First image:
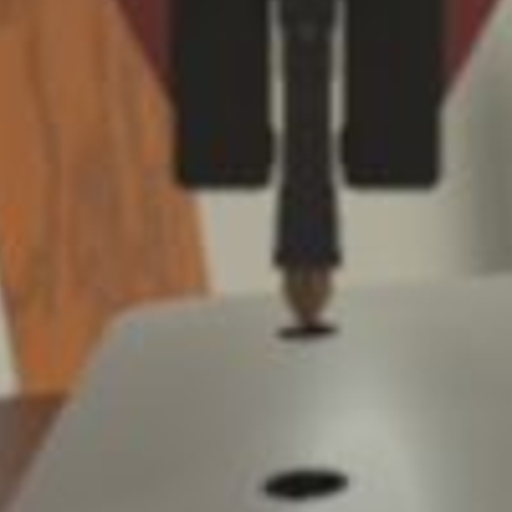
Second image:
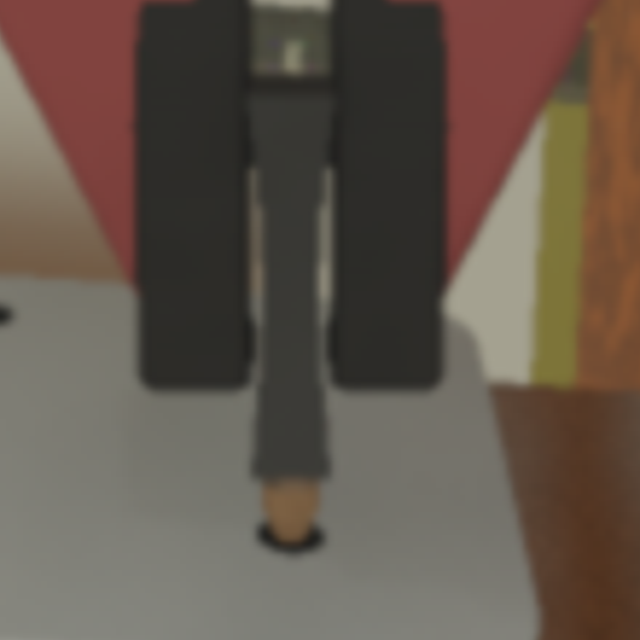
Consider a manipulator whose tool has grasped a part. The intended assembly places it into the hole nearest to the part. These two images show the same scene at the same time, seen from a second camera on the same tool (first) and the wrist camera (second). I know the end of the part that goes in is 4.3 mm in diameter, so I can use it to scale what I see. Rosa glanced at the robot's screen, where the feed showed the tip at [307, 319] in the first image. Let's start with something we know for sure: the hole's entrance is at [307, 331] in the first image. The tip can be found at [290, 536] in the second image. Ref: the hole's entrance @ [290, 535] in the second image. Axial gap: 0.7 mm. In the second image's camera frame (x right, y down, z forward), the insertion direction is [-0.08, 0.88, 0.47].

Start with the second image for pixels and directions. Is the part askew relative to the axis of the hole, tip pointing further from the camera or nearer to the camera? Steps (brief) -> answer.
If it were straight, the part would be seen about 57° from end-on
It's seen about 66° from end-on
Its tail end leans 66 - 57 = 9° further from the camera, so its tip points nearer to the camera
Answer: Nearer
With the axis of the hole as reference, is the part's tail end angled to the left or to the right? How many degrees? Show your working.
Tip at [290, 536]
30 mm back along its center line: [290, 120]
If it were straight, that would be at [326, 139]
The difference has a component of 37.8 px to the left
At about 15.39 px/mm, that's 37.8 / 15.39 = 2.5 mm
Its tail end leans asin(2.5 / 30) = 5° that way, so its tip points to the right
Answer: 5° left
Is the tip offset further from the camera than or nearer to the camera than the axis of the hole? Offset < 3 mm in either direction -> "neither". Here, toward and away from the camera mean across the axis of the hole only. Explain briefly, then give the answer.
The second image: tip at [290, 536], hole at [290, 535]
The first image: tip at [307, 319], hole at [307, 331]
Let g be the gap along the axis, d the offset away from the second image's camera, and s the offset to the right in the second image
s ≈ 0.1 mm
In the second image it looks -0.1 mm out along the axis: 0.84 g + 0.54 d = -0.1
In the first image it looks 1.0 mm out along the axis: 0.97 g - 0.26 d + 0.02 s = 1.0
Solving: g = 0.7 mm, d = -1.3 mm
Answer: neither
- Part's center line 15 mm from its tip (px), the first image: [307, 144]
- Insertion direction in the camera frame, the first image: [0.08, 0.98, 0.17]
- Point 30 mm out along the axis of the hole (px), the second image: [325, 143]
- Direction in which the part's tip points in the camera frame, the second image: [0.00, 0.95, 0.33]
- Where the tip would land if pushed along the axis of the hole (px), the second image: [290, 544]
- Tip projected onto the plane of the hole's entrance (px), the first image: [307, 327]
